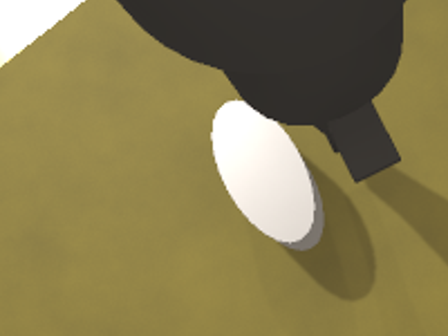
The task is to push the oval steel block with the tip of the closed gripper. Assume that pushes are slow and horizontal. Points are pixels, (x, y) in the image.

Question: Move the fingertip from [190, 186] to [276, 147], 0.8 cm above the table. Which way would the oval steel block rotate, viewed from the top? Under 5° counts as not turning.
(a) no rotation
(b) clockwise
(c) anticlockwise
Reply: b
